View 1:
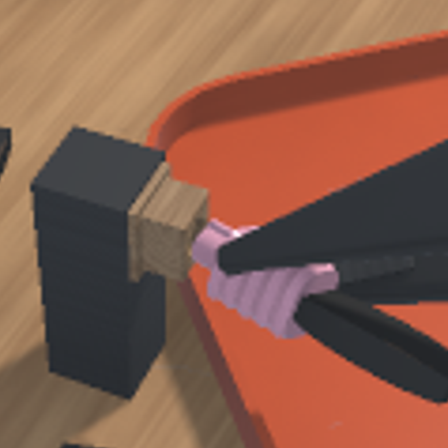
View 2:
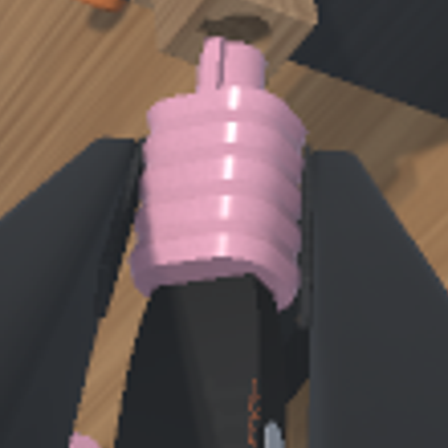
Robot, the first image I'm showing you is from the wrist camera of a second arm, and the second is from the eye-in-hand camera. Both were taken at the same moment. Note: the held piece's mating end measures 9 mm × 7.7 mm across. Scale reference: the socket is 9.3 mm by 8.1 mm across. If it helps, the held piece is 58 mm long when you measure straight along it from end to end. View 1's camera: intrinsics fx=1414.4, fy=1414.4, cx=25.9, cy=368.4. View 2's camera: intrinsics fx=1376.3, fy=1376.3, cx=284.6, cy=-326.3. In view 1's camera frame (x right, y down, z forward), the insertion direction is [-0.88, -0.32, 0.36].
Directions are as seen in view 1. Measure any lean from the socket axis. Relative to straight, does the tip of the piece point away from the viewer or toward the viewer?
away

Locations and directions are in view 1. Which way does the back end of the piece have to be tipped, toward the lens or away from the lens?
Away from the lens

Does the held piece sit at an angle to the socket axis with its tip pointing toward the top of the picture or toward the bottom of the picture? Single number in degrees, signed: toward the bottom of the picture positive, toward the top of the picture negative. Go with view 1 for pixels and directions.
-10.8

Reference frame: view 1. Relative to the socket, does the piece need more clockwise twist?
No.

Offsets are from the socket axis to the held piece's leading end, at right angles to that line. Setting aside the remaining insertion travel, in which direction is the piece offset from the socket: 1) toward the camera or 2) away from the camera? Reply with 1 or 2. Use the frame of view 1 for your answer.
1

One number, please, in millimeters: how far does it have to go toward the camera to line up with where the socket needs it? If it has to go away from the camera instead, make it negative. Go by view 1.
-1.1 mm

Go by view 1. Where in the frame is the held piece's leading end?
(203, 243)

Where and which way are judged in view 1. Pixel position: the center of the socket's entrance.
(197, 236)

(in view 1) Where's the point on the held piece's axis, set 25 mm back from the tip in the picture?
(306, 301)

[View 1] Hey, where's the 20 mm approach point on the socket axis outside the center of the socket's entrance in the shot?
(292, 265)

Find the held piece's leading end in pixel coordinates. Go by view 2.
(232, 58)

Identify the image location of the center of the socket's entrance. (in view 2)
(238, 38)

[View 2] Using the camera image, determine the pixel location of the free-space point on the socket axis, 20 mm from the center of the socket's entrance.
(258, 180)

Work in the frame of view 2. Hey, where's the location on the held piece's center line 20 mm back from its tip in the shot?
(218, 228)

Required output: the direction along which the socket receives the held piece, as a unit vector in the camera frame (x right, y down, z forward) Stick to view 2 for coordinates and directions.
[-0.13, -0.51, 0.85]

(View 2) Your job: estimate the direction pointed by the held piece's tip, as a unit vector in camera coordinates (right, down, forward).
[0.05, -0.69, 0.72]

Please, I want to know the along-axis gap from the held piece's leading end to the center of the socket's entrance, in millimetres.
2.0 mm

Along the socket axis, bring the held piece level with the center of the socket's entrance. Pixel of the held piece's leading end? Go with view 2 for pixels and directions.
(231, 46)

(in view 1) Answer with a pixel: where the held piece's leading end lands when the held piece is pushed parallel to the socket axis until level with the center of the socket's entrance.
(194, 240)

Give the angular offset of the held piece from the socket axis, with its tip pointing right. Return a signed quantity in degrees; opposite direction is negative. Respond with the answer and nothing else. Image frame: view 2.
11.2
